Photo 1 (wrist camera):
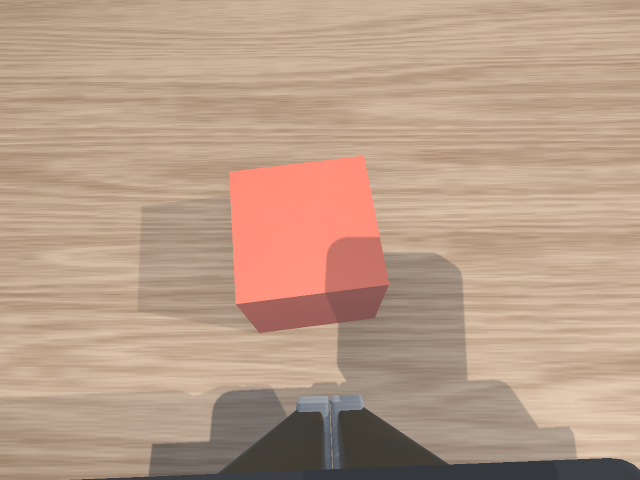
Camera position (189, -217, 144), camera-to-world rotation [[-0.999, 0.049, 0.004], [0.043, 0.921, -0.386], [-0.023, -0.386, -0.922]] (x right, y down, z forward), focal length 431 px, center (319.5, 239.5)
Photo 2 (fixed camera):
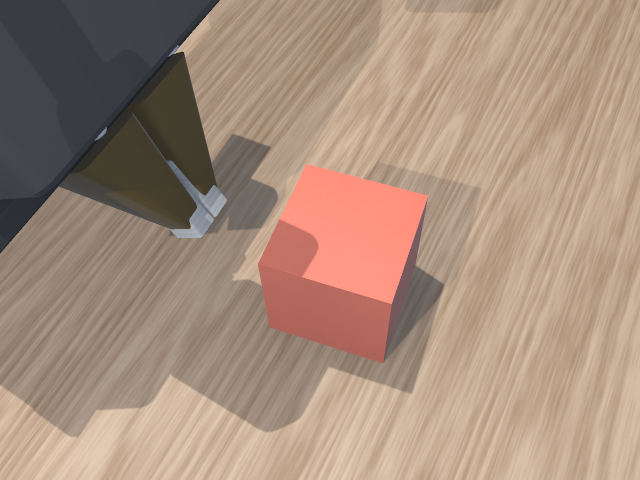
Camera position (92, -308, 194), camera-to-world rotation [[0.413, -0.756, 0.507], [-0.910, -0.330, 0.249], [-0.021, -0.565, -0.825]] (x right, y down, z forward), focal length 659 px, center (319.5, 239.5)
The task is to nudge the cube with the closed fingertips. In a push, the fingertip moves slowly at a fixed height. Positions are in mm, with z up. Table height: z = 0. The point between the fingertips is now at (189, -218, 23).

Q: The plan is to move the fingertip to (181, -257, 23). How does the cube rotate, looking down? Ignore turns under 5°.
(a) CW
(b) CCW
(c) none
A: b

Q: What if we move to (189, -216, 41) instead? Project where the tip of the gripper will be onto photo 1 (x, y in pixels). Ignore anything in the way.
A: (330, 424)

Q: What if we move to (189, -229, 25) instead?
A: (328, 371)

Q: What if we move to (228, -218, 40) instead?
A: (158, 425)

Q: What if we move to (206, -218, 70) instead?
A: (225, 421)
